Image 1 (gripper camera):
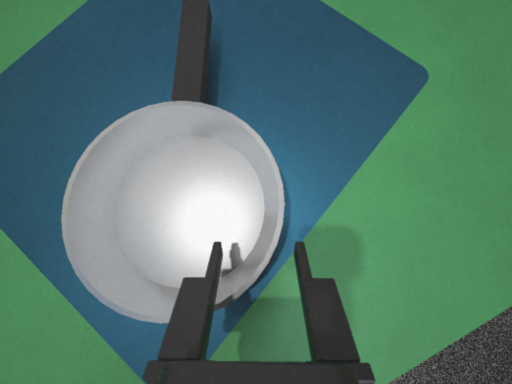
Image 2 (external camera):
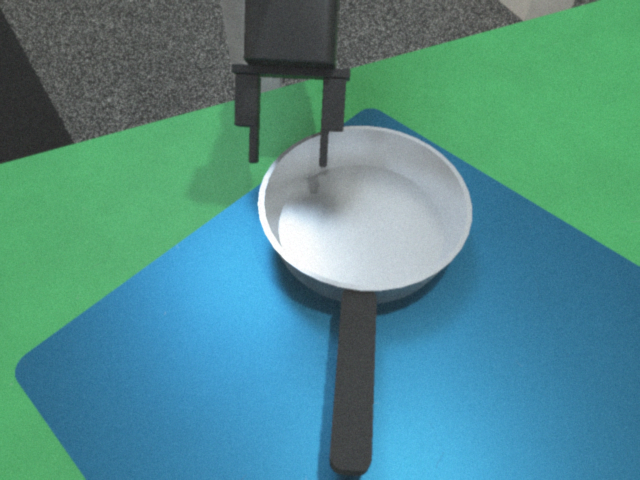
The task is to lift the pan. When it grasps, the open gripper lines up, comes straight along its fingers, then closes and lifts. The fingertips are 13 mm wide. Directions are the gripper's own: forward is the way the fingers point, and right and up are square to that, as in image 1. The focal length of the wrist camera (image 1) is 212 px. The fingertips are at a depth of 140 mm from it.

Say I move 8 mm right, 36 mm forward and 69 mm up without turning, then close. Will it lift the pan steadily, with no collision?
No.

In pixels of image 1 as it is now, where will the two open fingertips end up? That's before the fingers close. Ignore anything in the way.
[234, 125] and [310, 125]

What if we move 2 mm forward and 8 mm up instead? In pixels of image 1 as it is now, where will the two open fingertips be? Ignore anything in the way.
[222, 236] and [294, 237]

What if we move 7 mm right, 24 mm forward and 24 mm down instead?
[238, 244] and [295, 244]

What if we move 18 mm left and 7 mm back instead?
[192, 254] and [266, 255]
